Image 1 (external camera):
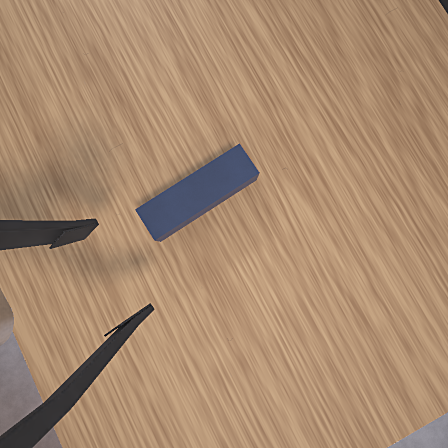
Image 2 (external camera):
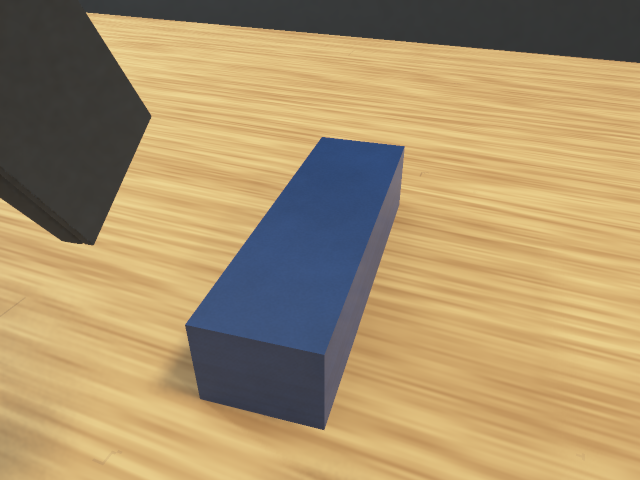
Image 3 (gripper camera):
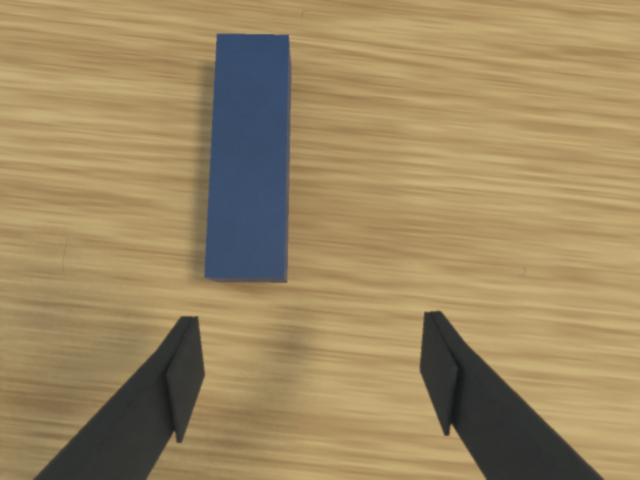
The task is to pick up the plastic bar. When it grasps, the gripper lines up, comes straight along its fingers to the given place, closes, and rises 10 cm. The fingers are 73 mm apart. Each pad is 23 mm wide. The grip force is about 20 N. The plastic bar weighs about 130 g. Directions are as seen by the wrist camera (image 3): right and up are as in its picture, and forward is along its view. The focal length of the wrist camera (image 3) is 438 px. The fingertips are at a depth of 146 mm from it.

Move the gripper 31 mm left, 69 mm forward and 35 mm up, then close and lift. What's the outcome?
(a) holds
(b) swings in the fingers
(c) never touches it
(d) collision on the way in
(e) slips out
a
